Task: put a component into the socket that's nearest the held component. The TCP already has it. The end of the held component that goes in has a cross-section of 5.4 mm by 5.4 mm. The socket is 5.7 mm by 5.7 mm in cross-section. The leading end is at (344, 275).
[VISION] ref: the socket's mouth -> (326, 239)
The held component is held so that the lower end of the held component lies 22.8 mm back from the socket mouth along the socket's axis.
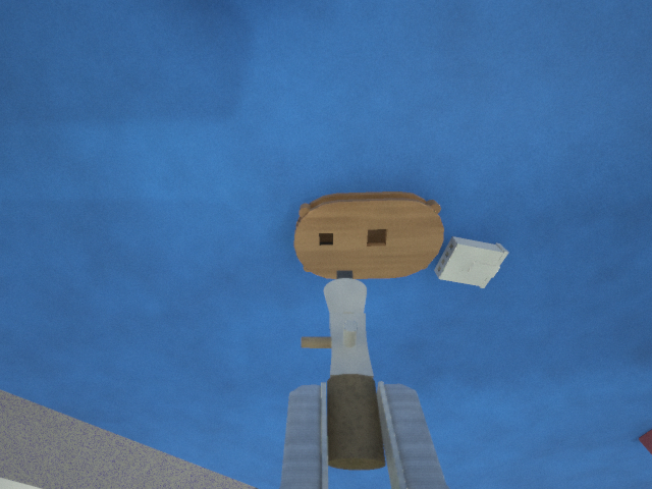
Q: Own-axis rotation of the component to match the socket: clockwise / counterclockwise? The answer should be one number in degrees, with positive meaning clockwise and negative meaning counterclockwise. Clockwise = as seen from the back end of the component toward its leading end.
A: -1
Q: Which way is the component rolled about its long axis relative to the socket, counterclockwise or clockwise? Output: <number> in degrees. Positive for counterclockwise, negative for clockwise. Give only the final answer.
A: -1
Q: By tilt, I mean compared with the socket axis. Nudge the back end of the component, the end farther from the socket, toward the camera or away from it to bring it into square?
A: Toward the camera
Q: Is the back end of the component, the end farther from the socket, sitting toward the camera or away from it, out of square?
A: Away from it
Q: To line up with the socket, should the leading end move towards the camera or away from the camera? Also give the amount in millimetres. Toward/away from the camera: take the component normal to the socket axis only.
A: 1.8 mm towards
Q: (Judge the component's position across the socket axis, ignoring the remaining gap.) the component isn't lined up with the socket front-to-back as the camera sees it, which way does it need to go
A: forward, toward the camera
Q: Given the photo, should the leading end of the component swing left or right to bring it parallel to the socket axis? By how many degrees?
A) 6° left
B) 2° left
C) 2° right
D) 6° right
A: B
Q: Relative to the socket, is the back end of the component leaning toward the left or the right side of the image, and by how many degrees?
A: Toward the left side, 2 degrees
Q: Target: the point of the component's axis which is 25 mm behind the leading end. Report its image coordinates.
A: (348, 339)
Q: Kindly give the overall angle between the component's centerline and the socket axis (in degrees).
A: 7
